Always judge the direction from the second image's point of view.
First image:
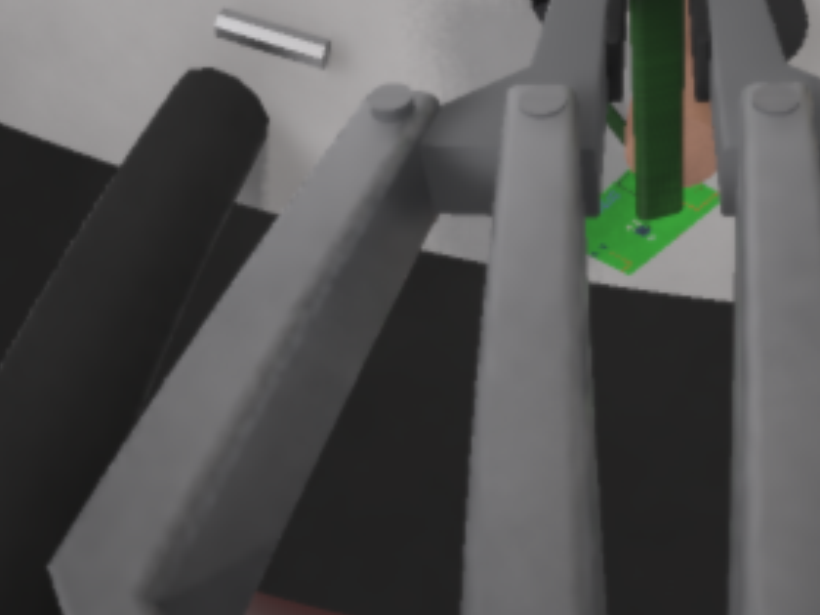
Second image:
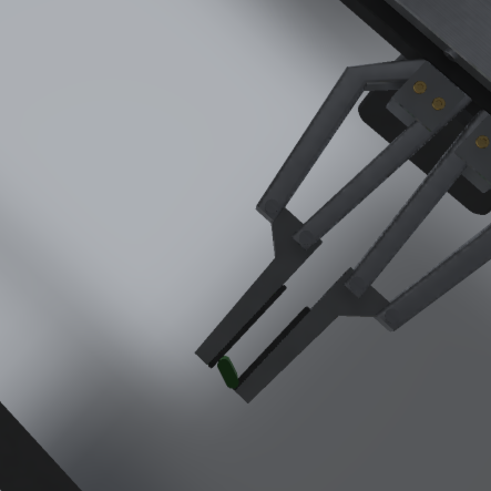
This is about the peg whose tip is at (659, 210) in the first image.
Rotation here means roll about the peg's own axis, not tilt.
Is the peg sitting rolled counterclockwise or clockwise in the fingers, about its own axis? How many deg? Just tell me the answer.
clockwise, 20°
